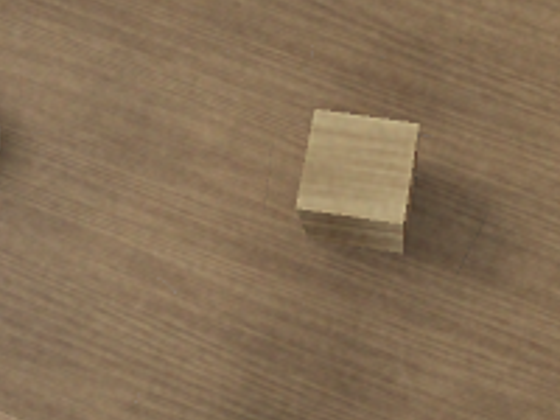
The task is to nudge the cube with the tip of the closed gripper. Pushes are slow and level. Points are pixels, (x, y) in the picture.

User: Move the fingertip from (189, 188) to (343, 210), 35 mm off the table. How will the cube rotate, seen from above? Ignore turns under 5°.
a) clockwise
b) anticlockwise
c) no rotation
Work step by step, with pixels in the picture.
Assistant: In the picture, it goes mostly right.
The center of mass is at (361, 184). Projected to the push's height, it's at (359, 170).
The push's line passes below the center of mass.
Pushing right, below the center of mass, turns it counterclockwise.
Answer: b
